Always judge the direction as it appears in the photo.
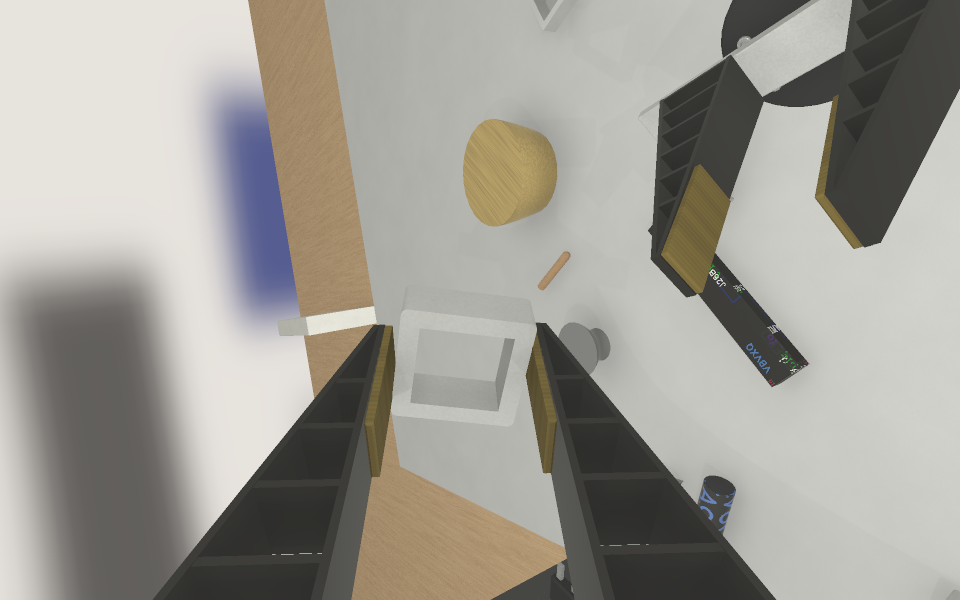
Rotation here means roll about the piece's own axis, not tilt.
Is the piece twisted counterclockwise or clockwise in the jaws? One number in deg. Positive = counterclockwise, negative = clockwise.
-9
